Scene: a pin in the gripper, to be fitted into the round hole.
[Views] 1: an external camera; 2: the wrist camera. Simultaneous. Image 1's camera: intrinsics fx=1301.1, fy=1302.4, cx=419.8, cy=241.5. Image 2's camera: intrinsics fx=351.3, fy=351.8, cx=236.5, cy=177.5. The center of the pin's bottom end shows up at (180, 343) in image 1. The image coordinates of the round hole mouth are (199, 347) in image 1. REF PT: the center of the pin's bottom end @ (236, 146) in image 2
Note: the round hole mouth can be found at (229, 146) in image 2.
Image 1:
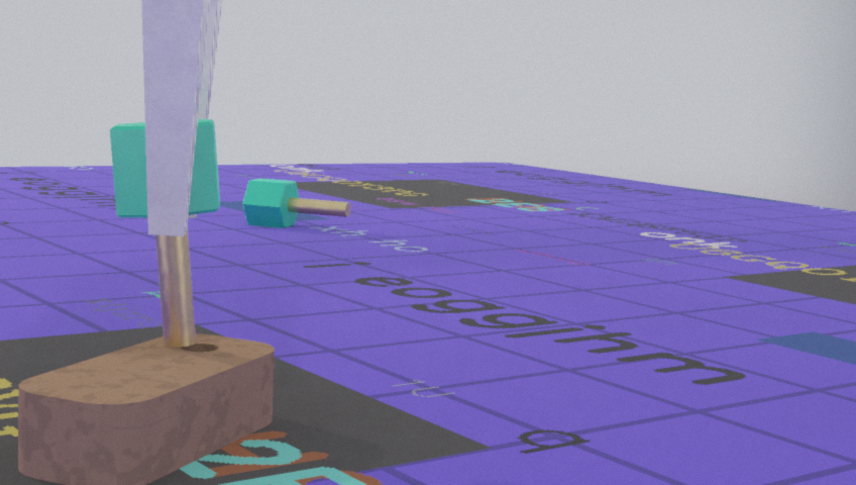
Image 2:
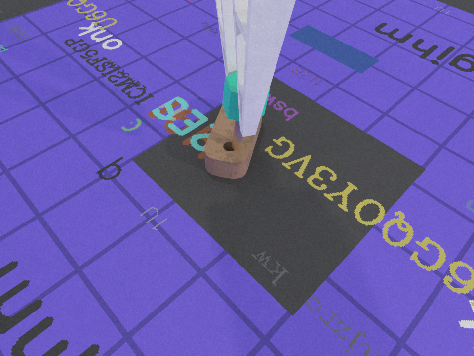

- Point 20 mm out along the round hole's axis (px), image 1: (202, 225)
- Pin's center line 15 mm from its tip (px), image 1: (173, 252)
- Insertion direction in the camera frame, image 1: [-0.05, 0.99, 0.14]
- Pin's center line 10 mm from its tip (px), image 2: (239, 130)
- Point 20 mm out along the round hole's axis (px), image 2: (230, 113)
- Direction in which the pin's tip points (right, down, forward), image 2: [-0.12, 0.63, 0.77]
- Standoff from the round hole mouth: 0.4 mm
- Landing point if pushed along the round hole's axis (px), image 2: (236, 146)
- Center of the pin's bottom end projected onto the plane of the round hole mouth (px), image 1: (180, 345)

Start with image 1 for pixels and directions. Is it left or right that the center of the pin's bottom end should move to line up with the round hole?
Right

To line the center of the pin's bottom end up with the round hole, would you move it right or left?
Right

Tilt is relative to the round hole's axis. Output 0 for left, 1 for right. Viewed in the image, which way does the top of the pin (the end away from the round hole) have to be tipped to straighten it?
1

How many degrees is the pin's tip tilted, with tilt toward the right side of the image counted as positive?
5°

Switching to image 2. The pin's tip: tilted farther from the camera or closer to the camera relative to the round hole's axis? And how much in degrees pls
Closer, 1°
